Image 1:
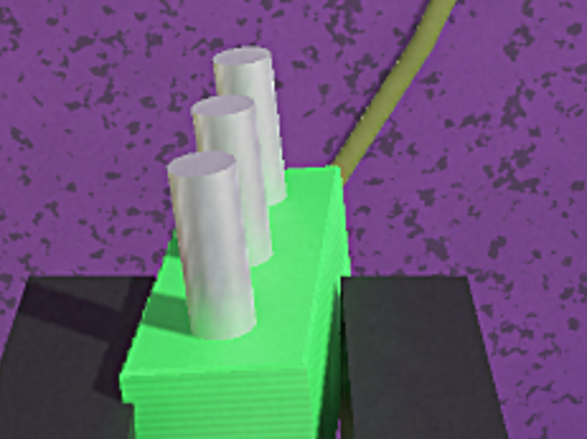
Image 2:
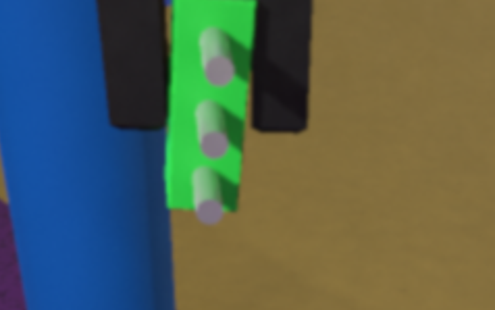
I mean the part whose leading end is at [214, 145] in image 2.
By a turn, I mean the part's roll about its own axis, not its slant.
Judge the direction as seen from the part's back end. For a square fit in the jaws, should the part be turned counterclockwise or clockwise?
clockwise
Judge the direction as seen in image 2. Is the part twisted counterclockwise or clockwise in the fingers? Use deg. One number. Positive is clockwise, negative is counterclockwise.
+5
